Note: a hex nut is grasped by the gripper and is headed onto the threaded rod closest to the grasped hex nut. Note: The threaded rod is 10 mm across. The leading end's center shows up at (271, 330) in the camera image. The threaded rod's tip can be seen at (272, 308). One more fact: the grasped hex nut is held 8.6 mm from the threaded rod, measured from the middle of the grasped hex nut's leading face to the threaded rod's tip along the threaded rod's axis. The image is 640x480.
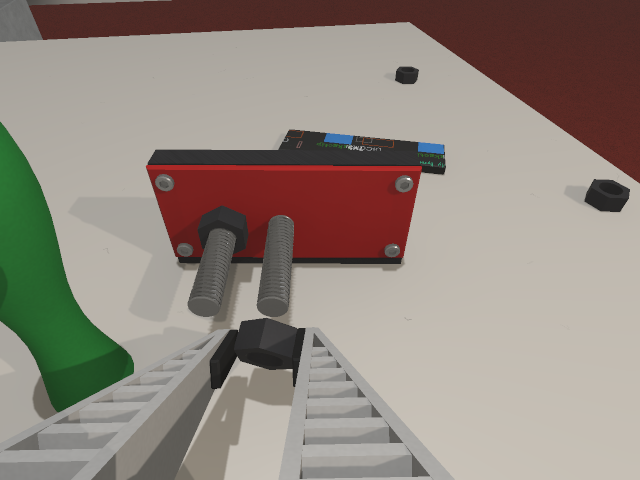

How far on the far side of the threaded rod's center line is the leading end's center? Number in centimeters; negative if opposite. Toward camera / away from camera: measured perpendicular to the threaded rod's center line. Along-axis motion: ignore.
-0.1
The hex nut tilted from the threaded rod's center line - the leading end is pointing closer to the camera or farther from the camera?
Closer
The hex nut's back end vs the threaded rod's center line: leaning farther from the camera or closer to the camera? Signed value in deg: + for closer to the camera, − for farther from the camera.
-14.3
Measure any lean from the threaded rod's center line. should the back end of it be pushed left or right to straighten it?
right
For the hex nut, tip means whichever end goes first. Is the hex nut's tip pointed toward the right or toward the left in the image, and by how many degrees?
Toward the right, 6.8°
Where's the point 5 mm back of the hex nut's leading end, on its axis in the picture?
(267, 347)
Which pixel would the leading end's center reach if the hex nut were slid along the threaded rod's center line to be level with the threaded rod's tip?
(274, 306)
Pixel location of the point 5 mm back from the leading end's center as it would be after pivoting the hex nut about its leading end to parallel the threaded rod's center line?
(270, 345)
